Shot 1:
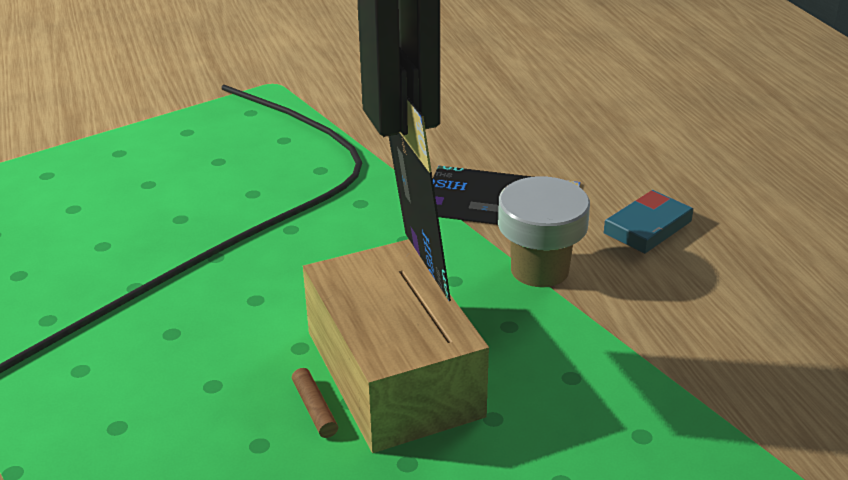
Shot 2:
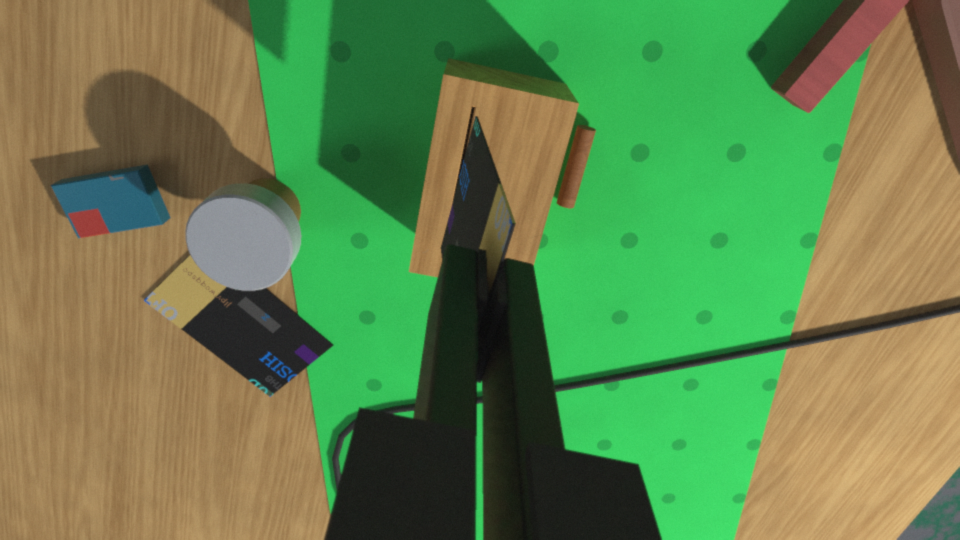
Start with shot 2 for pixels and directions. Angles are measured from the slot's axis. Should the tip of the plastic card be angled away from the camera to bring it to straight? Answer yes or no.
yes

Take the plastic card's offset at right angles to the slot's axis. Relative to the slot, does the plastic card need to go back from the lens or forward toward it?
Back from the lens, 2.6 mm.

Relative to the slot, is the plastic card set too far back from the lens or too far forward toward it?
Too far forward toward the lens, 2.6 mm.

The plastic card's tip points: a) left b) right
a

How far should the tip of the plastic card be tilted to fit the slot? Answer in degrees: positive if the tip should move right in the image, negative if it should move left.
+6°

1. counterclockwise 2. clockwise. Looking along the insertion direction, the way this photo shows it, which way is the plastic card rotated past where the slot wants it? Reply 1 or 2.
2
